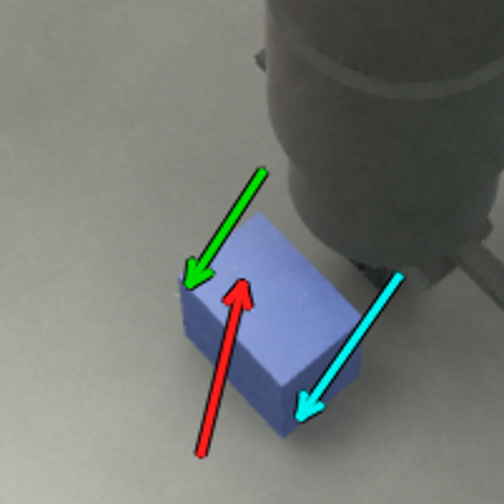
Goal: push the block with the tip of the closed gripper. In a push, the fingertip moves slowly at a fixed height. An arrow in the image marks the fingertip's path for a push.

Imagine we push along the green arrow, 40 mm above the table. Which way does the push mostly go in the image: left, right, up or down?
down

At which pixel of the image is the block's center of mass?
(271, 326)

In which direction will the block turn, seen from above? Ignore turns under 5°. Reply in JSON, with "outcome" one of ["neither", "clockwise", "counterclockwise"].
{"outcome": "counterclockwise"}
